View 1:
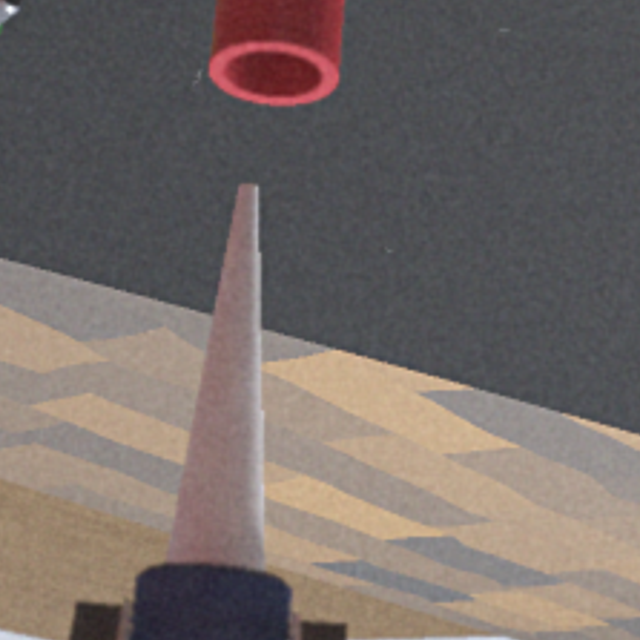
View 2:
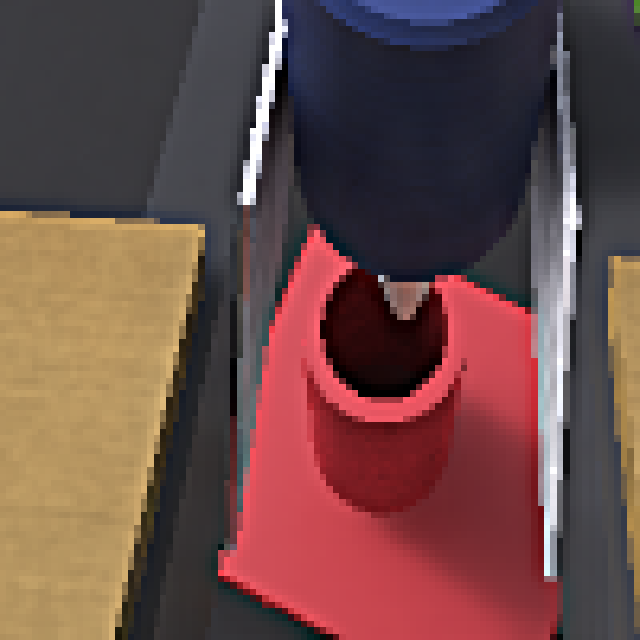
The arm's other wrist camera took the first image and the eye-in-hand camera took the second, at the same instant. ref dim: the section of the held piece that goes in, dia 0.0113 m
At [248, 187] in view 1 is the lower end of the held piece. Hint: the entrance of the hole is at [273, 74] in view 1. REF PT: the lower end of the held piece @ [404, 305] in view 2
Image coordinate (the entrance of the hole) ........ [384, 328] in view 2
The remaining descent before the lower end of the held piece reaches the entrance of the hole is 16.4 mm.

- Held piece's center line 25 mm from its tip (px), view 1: [230, 387]
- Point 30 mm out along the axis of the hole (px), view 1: [253, 299]
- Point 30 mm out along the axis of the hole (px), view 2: [386, 248]
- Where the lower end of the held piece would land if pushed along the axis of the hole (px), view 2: [402, 345]
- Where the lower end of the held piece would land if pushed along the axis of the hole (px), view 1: [259, 68]

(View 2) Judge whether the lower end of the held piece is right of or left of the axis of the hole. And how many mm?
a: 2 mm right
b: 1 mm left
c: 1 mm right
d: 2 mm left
a

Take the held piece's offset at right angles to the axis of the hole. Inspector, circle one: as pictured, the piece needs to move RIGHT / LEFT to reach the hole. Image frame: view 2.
Left

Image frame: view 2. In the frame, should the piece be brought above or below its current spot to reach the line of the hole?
Above

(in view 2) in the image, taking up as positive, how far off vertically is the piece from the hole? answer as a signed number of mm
-1 mm

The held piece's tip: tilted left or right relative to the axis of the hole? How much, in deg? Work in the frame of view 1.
0 degrees
